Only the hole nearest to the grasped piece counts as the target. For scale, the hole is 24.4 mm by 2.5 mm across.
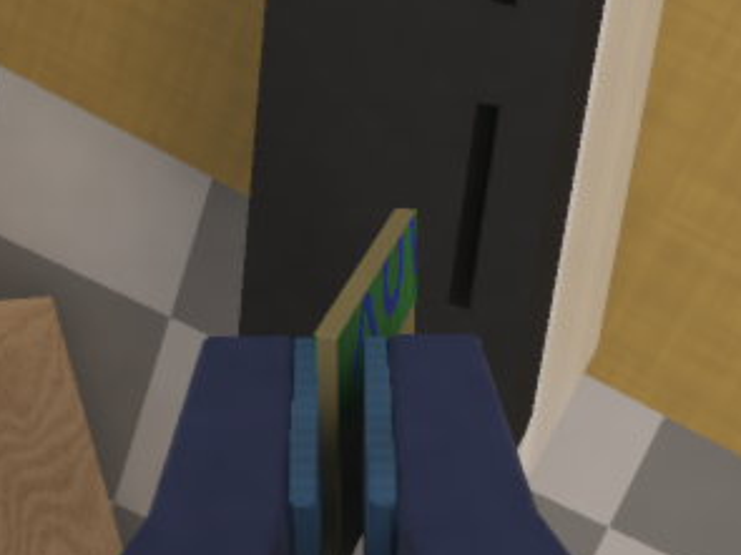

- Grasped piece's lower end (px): x=405, y=318
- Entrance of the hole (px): x=471, y=210
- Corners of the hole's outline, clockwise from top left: x=475, y=103, x=497, y=108, x=467, y=310, x=446, y=305
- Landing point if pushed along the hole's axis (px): x=458, y=251

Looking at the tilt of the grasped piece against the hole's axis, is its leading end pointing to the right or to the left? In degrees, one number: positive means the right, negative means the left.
-5

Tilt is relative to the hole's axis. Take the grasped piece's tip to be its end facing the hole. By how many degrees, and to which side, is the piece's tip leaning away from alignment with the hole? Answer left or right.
5 degrees, left

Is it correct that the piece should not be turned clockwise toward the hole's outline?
No

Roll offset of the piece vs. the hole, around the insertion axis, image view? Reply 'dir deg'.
ccw 6

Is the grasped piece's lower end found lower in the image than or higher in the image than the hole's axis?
Lower

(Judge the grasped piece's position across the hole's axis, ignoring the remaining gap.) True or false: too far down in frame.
True
